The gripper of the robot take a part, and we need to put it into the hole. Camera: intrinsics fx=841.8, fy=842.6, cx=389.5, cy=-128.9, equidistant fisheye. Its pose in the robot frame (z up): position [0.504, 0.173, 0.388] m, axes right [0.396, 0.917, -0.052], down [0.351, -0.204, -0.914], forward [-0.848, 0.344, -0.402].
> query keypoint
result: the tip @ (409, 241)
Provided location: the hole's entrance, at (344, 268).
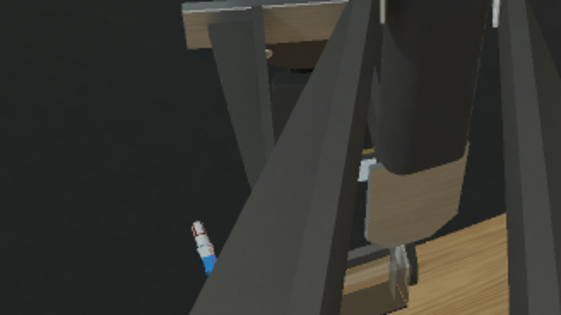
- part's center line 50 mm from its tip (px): (424, 121)
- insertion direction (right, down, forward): [-0.03, 0.87, 0.49]
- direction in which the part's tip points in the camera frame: [-0.06, 0.88, 0.46]
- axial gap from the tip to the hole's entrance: 4.9 mm
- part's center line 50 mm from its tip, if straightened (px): (418, 126)
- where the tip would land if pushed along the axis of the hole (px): (408, 250)

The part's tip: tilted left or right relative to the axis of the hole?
left

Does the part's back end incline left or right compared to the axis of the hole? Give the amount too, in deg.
right, 2 degrees

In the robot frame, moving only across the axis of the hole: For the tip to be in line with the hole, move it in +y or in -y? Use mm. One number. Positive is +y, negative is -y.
-19.8

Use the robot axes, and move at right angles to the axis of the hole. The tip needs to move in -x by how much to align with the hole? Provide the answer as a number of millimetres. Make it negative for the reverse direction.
0.9

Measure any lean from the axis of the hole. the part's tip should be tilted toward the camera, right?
no

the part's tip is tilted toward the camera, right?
yes

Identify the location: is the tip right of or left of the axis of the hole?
right

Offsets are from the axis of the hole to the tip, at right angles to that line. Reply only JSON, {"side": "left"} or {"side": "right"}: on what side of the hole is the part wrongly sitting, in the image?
{"side": "right"}

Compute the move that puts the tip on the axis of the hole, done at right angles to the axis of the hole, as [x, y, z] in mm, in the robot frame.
[-0.9, -19.8, 0.8]

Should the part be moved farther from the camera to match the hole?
No

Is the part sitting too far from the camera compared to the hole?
Yes

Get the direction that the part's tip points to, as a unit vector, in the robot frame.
[-0.11, -0.07, -0.99]
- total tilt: 3 degrees
